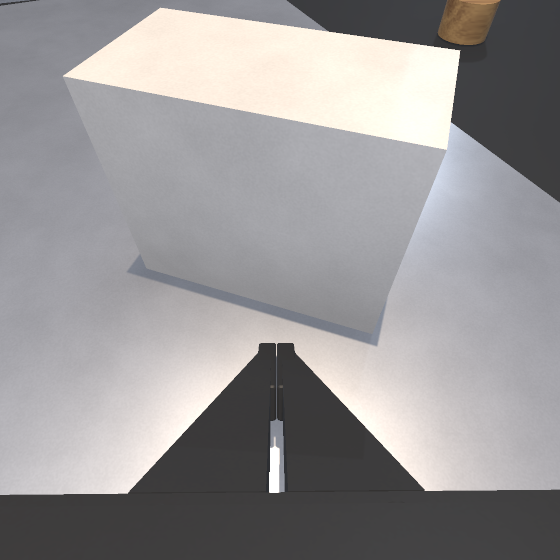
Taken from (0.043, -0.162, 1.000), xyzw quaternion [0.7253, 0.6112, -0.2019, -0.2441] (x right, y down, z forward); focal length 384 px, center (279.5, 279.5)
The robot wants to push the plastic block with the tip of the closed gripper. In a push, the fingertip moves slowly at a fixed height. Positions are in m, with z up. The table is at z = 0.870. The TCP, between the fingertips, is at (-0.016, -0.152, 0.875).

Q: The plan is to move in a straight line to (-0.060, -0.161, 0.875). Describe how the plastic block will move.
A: It slides, and turns clockwise by about 15° (seen from above).

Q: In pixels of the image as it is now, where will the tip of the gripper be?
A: (236, 265)

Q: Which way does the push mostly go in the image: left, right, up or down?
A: up

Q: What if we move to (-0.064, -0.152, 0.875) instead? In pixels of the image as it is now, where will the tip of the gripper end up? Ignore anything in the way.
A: (258, 256)

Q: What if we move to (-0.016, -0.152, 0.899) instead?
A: (276, 321)
